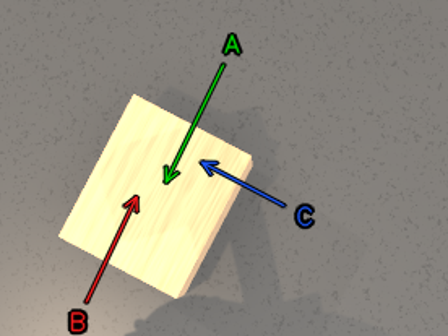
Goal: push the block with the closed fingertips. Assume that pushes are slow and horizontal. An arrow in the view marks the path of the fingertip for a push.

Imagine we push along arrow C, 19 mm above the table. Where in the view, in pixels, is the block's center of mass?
[160, 199]

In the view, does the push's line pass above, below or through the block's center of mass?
Above it

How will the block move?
It slides, and turns counterclockwise by about 30° (seen from above).
